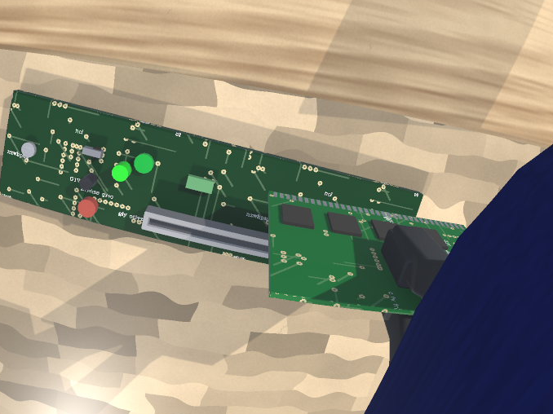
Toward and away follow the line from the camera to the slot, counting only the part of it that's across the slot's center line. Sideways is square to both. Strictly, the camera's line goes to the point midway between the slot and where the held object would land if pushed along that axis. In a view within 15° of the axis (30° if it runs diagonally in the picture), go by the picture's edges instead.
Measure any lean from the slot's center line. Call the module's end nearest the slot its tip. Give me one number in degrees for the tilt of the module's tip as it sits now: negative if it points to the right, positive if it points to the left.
-9°
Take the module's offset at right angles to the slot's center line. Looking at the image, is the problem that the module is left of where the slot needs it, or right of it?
It's right of it.
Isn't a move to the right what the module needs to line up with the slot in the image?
No
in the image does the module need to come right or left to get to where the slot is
left
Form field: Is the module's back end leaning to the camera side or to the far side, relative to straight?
The back end leans 4° to the far side.
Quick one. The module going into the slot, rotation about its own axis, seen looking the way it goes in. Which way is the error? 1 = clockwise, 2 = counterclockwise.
2
